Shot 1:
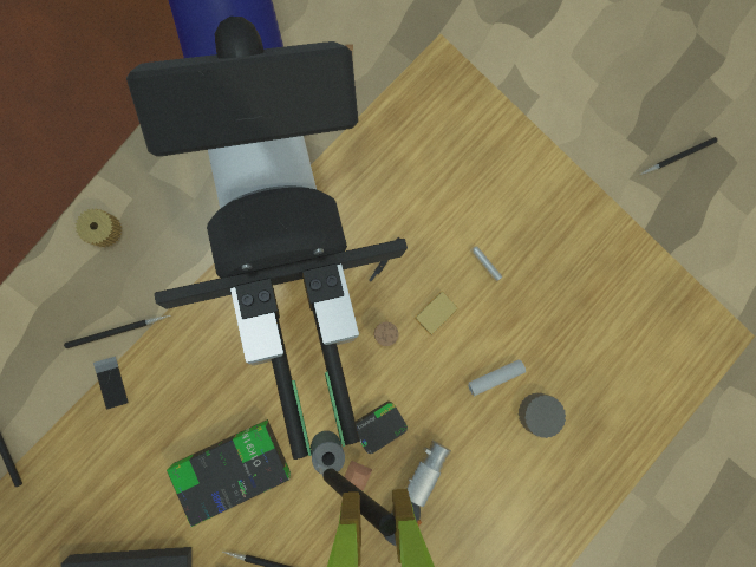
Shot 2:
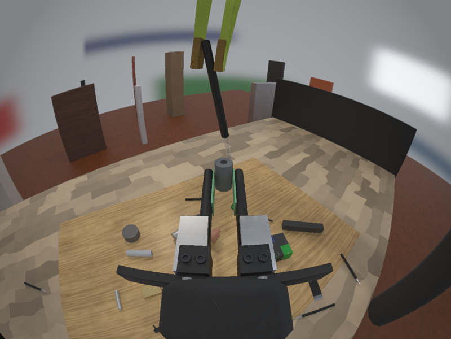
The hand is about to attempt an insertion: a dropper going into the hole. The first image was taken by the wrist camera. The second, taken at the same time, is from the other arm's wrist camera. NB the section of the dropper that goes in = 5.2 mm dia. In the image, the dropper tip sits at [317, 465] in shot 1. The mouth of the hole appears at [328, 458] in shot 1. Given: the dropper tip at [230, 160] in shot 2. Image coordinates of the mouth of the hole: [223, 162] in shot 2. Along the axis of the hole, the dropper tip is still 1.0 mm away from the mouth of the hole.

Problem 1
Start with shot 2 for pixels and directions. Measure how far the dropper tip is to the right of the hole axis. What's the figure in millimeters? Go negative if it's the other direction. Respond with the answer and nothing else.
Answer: 5.3
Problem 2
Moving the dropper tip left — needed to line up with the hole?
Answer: Yes
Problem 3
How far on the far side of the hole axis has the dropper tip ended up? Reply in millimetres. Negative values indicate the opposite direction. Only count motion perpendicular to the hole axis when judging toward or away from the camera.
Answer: 1.5
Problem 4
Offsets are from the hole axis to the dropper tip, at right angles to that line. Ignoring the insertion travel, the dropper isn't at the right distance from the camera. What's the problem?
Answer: It's too far from the camera.
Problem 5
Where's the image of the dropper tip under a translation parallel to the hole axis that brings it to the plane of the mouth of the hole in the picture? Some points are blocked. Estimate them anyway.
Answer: [230, 161]
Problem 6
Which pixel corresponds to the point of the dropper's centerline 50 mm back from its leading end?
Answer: [217, 101]
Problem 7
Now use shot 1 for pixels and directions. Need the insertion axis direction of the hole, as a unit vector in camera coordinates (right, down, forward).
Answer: [-0.13, 0.08, 0.99]
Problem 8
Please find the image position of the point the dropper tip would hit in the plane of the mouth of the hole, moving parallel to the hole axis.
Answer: [317, 464]
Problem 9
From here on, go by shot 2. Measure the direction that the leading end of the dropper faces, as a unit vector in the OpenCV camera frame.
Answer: [0.17, 0.81, 0.56]
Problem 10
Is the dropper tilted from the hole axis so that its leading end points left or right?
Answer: Right
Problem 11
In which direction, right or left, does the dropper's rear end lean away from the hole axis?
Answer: Left
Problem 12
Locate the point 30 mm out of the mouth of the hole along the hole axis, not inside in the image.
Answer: [224, 127]
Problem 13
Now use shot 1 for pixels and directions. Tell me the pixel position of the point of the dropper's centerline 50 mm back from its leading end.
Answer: [348, 490]
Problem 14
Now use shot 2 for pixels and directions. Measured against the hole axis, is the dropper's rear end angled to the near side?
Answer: Yes
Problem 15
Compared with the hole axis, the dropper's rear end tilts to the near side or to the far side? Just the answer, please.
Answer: Near side
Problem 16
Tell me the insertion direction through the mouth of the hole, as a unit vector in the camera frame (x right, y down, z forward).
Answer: [-0.02, 0.84, 0.54]
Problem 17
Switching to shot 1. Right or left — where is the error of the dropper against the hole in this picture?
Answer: Left
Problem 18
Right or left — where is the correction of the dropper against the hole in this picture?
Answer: Right
